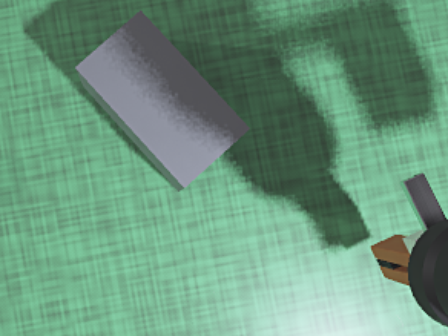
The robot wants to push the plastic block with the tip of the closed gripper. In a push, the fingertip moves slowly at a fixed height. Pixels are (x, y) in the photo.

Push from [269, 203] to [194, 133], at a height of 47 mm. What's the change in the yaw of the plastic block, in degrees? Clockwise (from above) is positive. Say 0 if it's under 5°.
0
